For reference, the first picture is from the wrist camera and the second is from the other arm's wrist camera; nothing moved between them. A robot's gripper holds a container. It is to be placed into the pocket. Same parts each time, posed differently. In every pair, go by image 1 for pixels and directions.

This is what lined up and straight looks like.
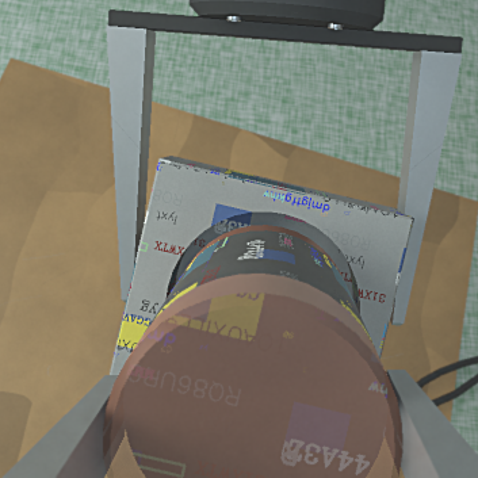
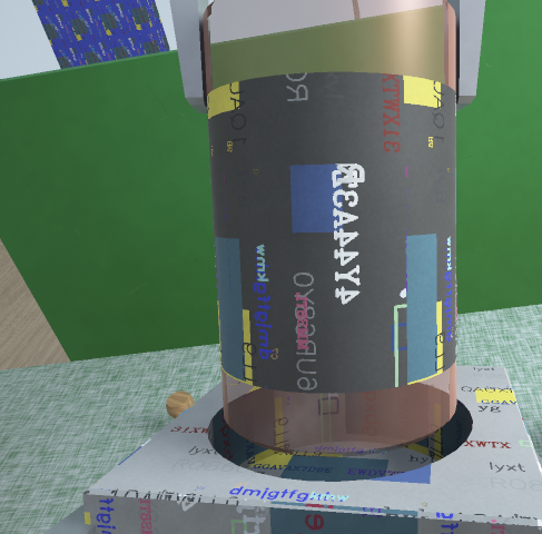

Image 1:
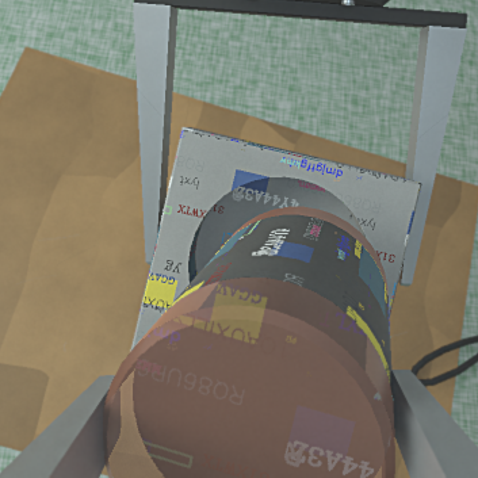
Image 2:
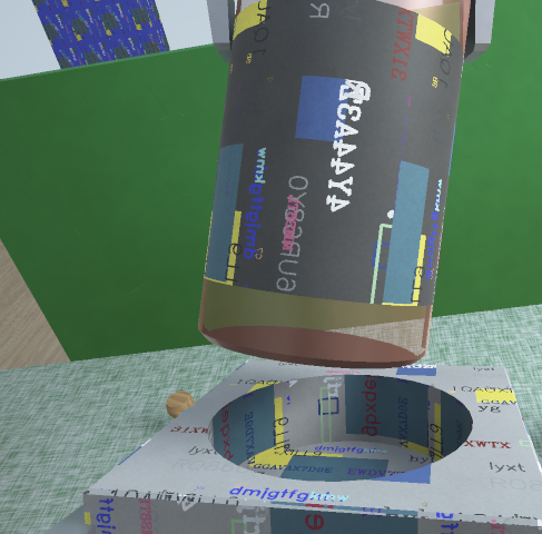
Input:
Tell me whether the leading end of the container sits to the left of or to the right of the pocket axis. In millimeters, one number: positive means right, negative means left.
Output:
+6.8
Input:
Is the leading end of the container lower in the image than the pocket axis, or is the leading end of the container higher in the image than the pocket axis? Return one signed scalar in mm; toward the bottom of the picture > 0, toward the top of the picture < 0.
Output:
+4.0
